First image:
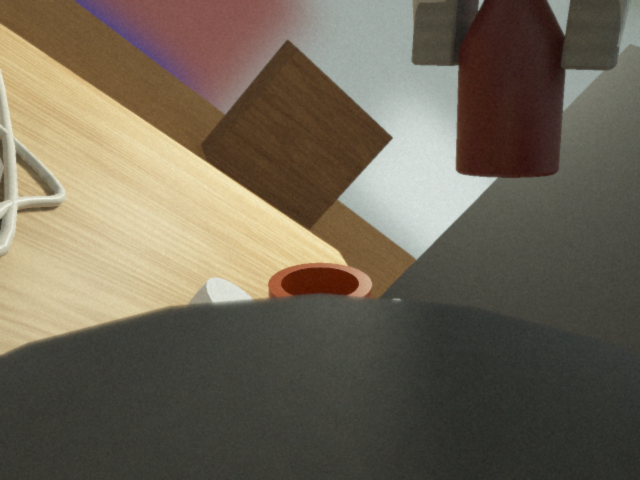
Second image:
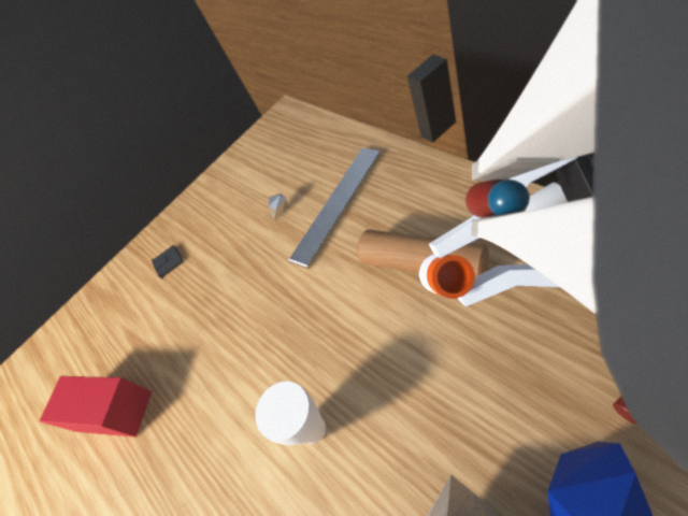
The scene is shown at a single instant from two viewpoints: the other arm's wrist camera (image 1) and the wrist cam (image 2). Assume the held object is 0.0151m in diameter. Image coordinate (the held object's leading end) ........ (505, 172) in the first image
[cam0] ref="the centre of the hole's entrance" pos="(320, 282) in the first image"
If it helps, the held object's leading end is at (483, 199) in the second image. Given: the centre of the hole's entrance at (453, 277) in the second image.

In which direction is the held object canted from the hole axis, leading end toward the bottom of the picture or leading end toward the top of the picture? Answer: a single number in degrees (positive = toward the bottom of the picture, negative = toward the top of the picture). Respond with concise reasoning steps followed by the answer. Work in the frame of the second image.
Leading end at (483, 199)
30 mm back along its center line: (506, 199)
If it were straight, that would be at (515, 191)
The difference has a component of 7.3 px toward the bottom of the picture
At about 2.87 px/mm, that's 7.3 / 2.87 = 2.5 mm
Its back end leans asin(2.5 / 30) = 5° that way, so its leading end points toward the top of the picture
=> -5
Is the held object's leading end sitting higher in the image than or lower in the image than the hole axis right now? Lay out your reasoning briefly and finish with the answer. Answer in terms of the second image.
Leading end at (483, 199), hole at (453, 277)
Gap along the axis ≈ 27.7 mm
Pushed straight in, it lands at (461, 205)
Its miss has a component of 71.9 px toward the top of the picture
Scale that way ≈ 2.08 px/mm
Offset = 71.9 / 2.08 = 34.6 mm
=> higher
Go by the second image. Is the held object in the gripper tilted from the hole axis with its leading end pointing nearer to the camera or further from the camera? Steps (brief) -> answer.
If it were straight, the held object would be seen about 22° from end-on
It's seen about 15° from end-on
Its back end leans 22 - 15 = 7° nearer to the camera, so its leading end points further from the camera
=> further
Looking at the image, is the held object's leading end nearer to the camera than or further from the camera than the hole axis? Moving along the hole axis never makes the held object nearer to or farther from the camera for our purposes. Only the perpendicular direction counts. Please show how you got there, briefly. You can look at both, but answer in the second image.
The second image: leading end at (483, 199), hole at (453, 277)
The first image: leading end at (505, 172), hole at (320, 282)
Let g be the gap along the axis, d the offset away from the second image's camera, and s the offset downward in the second image
s ≈ -34.6 mm
In the second image it looks 3.6 mm out along the axis: 0.31 g + 0.92 d + 0.24 s = 3.6
In the first image it looks 16.9 mm out along the axis: 0.91 g - 0.37 d + 0.2 s = 16.9
Solving: g = 27.6 mm, d = 3.6 mm
=> further
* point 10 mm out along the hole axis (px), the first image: (320, 236)
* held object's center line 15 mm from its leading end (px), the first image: (510, 71)
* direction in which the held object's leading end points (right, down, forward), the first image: [0.02, 0.98, 0.22]
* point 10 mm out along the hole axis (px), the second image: (460, 278)
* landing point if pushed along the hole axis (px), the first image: (486, 330)
